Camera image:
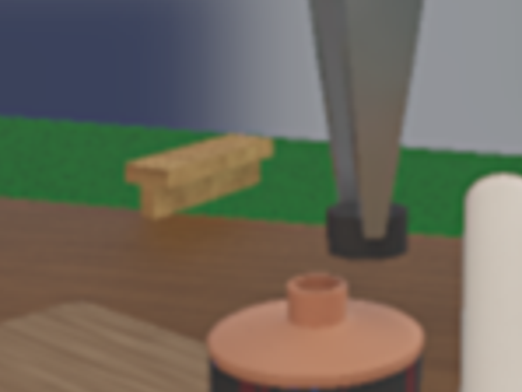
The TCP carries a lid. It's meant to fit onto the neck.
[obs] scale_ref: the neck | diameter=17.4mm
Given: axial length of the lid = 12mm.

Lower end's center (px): (367, 250)
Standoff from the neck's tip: 11.8 mm
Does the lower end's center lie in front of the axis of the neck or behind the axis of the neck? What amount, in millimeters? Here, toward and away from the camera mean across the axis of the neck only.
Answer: Unclear from this view: probably between 16.0 mm in front and 2.0 mm in front. I'd look again from closer, or from another side.
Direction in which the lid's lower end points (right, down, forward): [-0.02, 0.99, 0.15]
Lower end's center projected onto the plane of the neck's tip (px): (367, 288)
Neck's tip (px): (316, 283)
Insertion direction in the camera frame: [-0.03, 0.98, 0.19]
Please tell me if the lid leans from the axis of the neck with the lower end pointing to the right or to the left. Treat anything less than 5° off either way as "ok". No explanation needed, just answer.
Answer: ok
